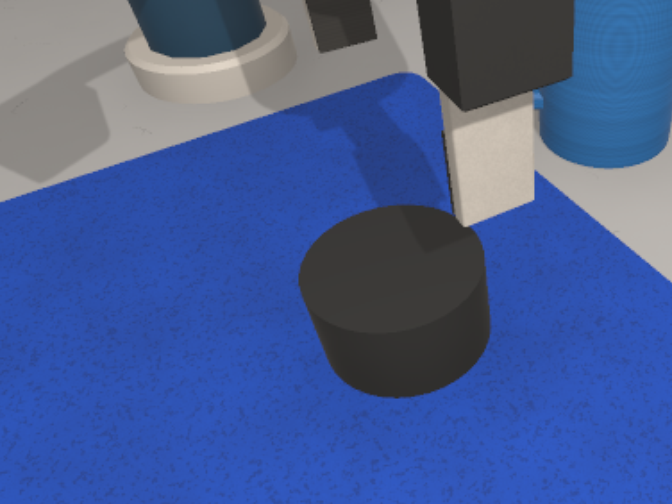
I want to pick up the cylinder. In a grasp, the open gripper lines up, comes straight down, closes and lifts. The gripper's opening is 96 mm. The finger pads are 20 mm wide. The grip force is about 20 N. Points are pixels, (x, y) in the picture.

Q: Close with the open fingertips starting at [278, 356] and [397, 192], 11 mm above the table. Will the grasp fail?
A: Yes.
